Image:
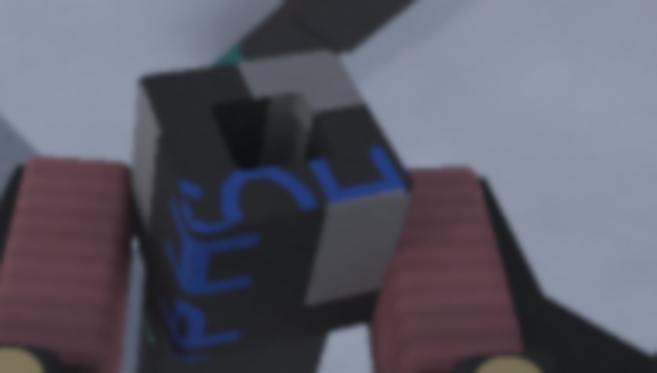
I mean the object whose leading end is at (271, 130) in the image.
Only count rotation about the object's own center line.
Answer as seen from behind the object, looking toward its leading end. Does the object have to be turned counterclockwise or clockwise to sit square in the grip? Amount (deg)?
18 degrees counterclockwise
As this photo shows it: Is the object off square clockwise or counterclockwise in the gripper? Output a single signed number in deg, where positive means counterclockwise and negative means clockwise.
18
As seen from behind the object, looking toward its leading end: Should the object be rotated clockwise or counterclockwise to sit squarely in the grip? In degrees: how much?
18 degrees counterclockwise
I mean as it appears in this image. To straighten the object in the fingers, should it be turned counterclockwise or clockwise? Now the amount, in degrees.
18 degrees clockwise
